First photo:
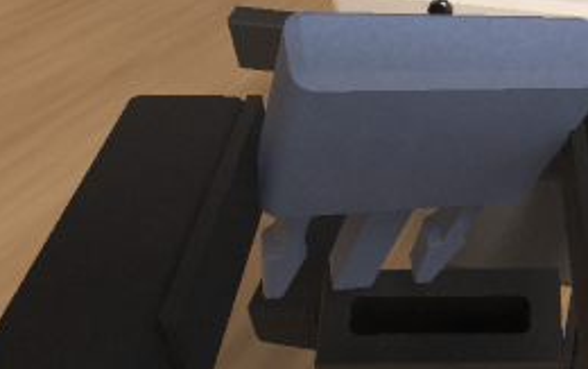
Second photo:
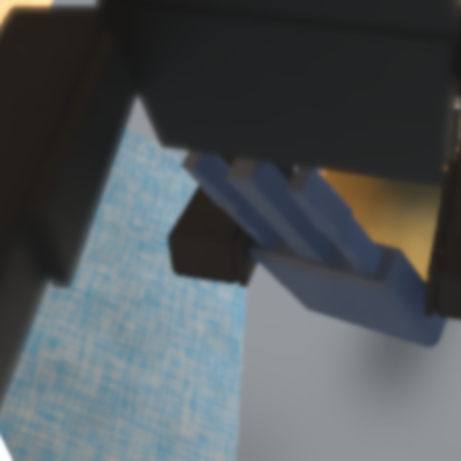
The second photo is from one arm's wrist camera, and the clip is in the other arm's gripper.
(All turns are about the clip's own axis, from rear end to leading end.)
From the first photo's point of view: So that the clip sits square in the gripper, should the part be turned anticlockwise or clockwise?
Clockwise
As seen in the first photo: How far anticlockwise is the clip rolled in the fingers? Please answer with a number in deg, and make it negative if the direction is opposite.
13.3
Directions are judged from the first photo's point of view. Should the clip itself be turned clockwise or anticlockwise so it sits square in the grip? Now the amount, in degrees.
Clockwise, 13.3 deg
